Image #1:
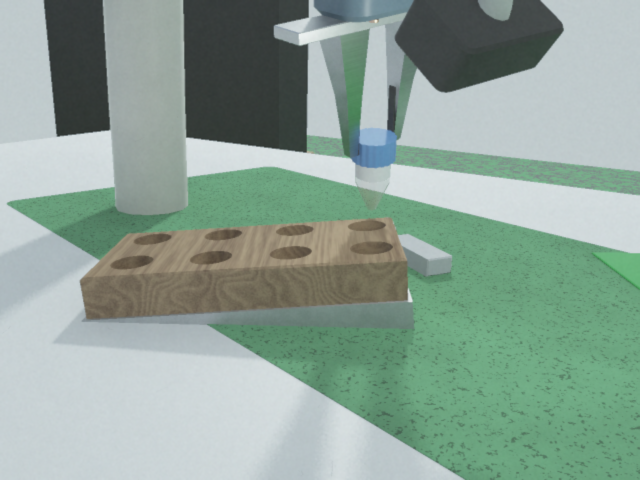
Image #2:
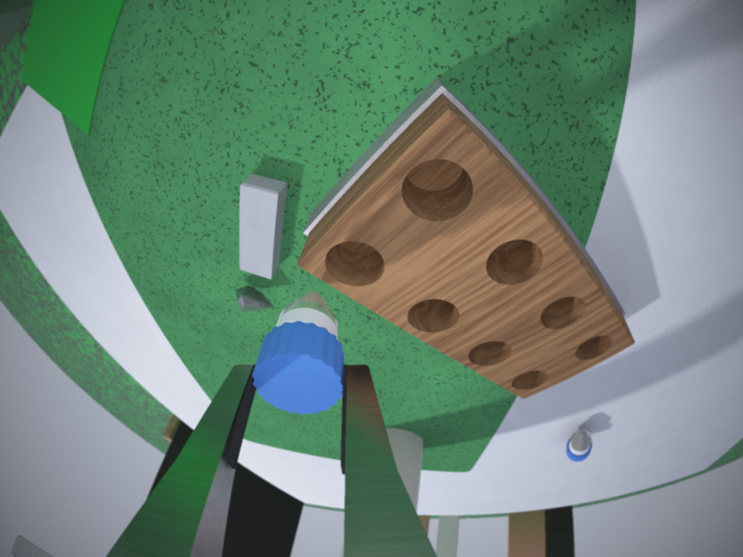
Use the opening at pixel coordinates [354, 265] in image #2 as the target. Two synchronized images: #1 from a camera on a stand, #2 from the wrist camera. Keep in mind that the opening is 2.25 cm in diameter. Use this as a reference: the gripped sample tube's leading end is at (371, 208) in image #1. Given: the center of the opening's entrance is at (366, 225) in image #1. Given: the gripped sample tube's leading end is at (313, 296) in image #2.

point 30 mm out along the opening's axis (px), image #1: (364, 175)
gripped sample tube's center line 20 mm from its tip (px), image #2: (307, 327)
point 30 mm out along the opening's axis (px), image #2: (342, 328)
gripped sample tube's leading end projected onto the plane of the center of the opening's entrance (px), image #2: (316, 286)
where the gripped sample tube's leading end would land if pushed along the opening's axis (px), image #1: (371, 216)

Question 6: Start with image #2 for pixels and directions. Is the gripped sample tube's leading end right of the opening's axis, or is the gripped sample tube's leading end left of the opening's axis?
left

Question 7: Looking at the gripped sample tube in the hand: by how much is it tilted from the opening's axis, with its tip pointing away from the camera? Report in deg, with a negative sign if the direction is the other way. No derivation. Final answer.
15

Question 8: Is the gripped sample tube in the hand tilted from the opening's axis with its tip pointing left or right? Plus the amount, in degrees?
4° left

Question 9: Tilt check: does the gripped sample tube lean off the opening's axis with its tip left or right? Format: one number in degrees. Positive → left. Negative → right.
4

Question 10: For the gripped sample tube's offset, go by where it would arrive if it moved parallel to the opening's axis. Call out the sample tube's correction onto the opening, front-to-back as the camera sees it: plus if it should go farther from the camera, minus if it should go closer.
-16.7 mm

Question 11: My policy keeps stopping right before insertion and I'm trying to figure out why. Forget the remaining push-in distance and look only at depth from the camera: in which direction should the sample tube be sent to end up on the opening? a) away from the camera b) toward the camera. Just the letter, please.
b

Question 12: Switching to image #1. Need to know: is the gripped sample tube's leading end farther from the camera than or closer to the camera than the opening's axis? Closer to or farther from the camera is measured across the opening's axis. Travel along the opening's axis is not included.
farther
